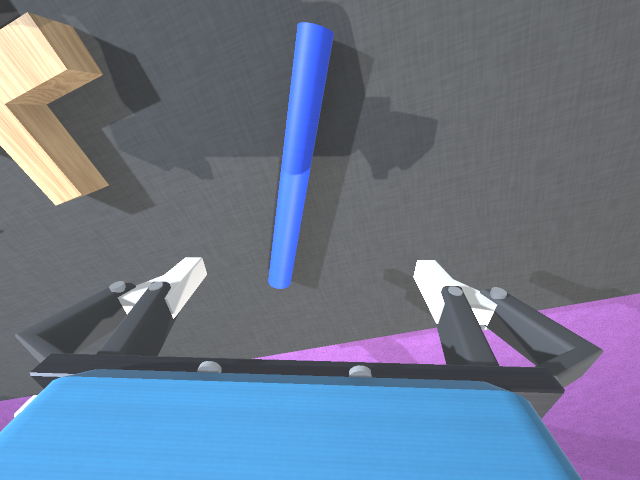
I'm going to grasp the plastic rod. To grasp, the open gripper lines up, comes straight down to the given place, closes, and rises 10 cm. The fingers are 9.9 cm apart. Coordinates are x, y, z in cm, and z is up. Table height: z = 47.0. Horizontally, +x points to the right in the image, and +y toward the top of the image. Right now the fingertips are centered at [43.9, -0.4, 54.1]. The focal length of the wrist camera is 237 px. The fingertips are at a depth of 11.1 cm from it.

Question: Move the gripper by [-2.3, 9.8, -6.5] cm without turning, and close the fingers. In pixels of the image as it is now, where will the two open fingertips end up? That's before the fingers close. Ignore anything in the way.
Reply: [174, 38] and [365, 33]

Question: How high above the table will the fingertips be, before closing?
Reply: 0.6 cm

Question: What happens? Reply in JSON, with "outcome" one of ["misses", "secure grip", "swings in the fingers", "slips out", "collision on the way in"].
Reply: {"outcome": "secure grip"}

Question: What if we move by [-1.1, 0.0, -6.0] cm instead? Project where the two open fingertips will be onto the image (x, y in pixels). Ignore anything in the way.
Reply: [228, 216] and [370, 216]

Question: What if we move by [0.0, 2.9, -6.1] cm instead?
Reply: [238, 174] and [393, 173]

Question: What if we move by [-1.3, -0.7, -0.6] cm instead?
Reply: [187, 270] and [381, 273]

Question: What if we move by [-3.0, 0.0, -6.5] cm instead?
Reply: [206, 212] and [343, 213]
